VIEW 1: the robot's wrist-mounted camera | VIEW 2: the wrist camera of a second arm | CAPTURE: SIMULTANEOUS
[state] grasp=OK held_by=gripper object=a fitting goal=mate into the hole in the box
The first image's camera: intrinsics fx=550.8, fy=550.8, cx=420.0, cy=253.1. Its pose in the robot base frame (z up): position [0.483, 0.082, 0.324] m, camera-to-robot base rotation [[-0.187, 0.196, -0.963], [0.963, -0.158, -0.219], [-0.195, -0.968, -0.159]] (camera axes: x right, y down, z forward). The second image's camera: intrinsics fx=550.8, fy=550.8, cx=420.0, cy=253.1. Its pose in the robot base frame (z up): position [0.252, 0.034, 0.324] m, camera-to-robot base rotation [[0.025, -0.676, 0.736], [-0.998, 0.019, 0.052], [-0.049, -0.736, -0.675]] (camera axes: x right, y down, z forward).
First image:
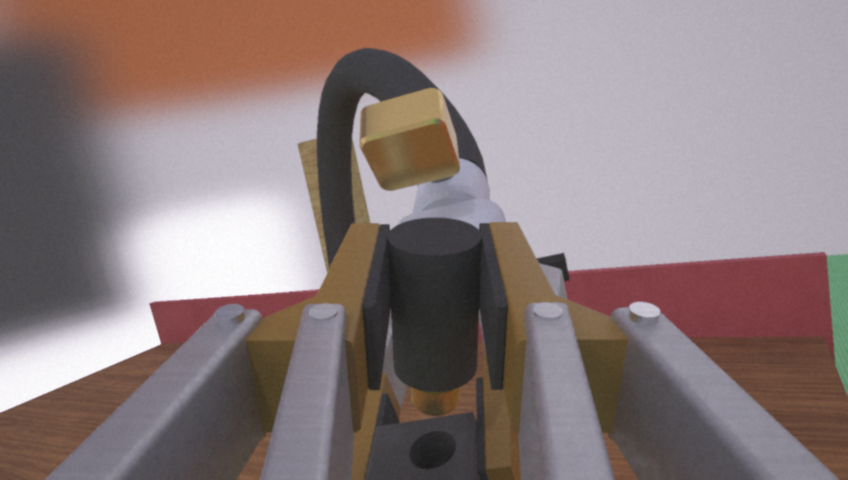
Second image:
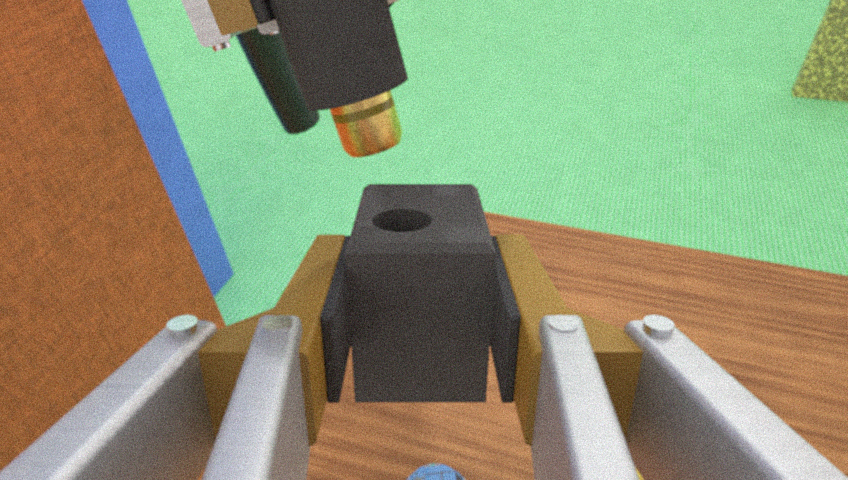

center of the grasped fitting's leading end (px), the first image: (435, 400)
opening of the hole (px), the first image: (432, 449)
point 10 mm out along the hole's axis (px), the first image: (422, 422)
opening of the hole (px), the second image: (402, 219)
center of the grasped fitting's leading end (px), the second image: (375, 146)
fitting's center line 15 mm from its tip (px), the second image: (352, 75)
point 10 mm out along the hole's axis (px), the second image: (401, 176)
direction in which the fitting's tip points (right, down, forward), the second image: [0.26, 0.86, 0.45]
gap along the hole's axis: 17 mm
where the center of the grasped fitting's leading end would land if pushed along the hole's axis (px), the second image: (377, 220)
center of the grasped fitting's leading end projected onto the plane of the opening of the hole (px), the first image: (451, 446)

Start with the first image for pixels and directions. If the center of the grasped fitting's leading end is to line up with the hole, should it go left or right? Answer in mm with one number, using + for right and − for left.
-5

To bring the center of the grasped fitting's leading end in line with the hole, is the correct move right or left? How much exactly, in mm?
5 mm left

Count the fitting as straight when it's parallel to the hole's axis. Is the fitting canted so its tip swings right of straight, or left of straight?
Left

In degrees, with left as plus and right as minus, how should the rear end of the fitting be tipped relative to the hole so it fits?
+15°

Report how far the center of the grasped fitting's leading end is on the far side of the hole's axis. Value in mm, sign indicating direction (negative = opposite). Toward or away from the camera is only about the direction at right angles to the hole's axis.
-2
